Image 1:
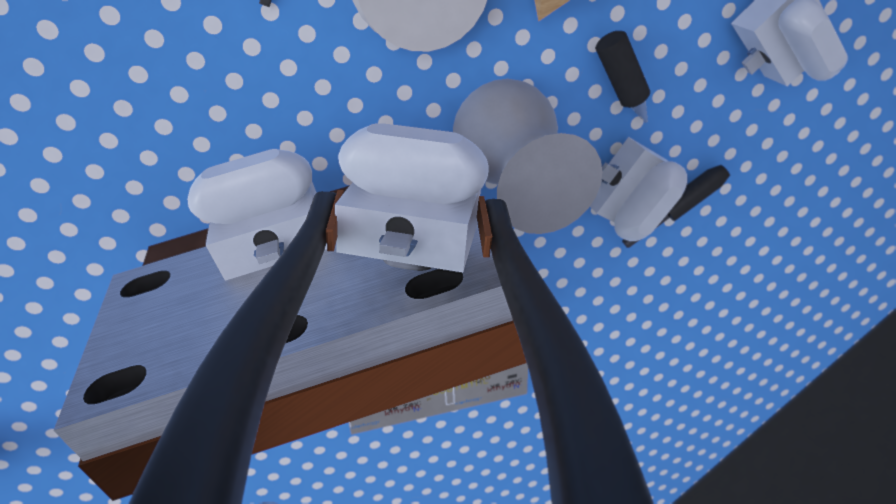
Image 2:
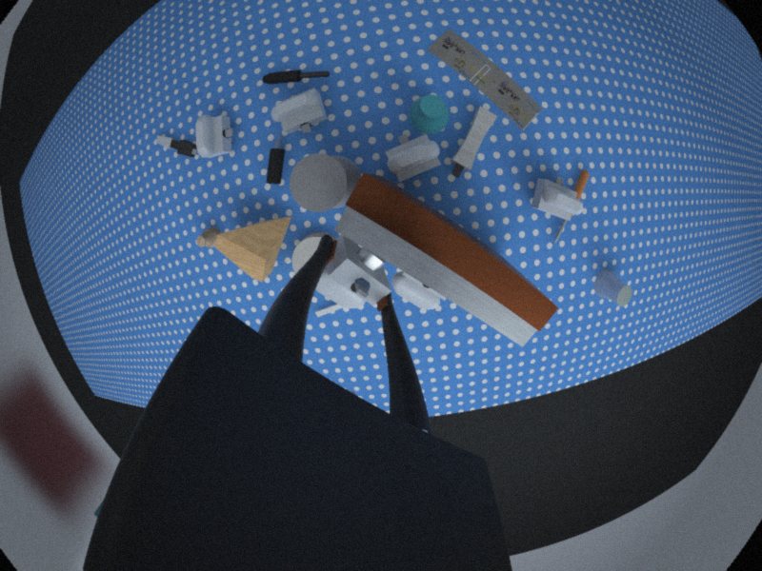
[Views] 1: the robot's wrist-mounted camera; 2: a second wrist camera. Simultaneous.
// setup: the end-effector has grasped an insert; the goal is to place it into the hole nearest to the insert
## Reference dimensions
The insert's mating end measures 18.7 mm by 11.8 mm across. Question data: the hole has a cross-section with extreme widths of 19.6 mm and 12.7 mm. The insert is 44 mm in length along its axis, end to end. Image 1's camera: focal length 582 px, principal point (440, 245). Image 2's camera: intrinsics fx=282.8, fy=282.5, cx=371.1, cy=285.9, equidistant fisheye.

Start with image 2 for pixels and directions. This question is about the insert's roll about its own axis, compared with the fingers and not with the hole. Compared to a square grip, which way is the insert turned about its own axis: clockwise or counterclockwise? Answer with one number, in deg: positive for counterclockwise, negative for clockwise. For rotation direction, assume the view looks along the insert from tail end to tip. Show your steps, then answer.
Across its tip, its midline runs from (366, 245) to (385, 260)
Square in the fingers, that would run from (366, 244) to (385, 262)
So it's rolled about 13° clockwise
Answer: -13

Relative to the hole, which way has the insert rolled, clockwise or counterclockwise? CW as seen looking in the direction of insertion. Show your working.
Across its tip, its midline runs from (366, 245) to (385, 260)
Matched to the hole, that would run from (366, 243) to (385, 263)
So it's rolled about 25° clockwise
Answer: clockwise

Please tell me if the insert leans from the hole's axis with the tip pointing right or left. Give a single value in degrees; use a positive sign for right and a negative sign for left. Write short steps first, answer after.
Tip at (376, 253)
30 mm back along its center line: (343, 282)
If it were straight, that would be at (353, 290)
The difference has a component of 12.3 px left
At about 1.5 px/mm, that's 12.3 / 1.5 = 8.2 mm
Its tail end leans asin(8.2 / 30) = 16° that way, so its tip points right
Answer: 16

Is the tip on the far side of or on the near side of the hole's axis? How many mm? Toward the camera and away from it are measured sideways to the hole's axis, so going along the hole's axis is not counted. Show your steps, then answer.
Image 2: tip at (376, 253), hole at (371, 246)
Image 1: tip at (409, 259), hole at (434, 282)
Let g be the gap along the axis, d the offset away from image 2's camera, and s the offset to the right in image 2
s ≈ 4.8 mm
In image 2 it looks 2.4 mm out along the axis: 0.97 g - 0.25 d = 2.4
In image 1 it looks 9.4 mm out along the axis: 0.78 g + 0.62 d - 0.07 s = 9.4
Solving: g = 4.9 mm, d = 9.5 mm
Answer: far side, 9.5 mm

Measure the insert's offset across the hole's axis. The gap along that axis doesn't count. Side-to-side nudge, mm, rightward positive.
-4.8 mm

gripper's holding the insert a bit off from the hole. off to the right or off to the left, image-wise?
to the right
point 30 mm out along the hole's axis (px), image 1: (412, 205)
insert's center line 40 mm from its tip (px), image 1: (414, 146)
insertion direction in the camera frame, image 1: [0.20, 0.79, 0.58]
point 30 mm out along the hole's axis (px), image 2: (347, 285)
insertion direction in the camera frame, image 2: [0.51, -0.78, -0.37]
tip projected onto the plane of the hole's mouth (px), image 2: (380, 247)
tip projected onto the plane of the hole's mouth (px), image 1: (412, 271)

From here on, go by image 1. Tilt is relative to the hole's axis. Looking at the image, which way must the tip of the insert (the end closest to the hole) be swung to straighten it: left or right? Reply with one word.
right

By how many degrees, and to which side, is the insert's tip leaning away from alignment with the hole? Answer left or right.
16 degrees, left

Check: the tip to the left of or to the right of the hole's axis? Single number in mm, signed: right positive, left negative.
-5.6

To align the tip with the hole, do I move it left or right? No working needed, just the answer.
right
